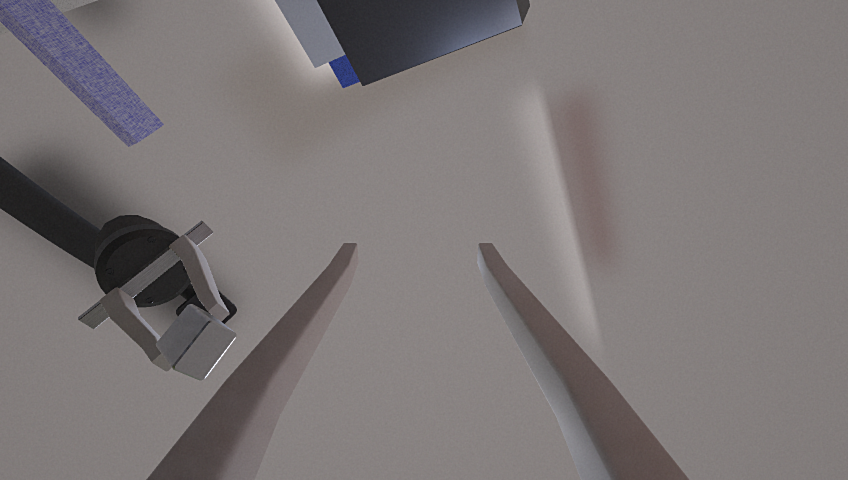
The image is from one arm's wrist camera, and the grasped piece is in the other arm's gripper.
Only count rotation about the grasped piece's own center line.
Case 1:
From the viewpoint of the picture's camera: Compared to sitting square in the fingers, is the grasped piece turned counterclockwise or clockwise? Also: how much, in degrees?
counterclockwise, 9°
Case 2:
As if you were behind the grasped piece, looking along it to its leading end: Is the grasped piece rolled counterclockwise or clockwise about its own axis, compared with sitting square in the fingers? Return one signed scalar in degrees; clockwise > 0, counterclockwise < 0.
9
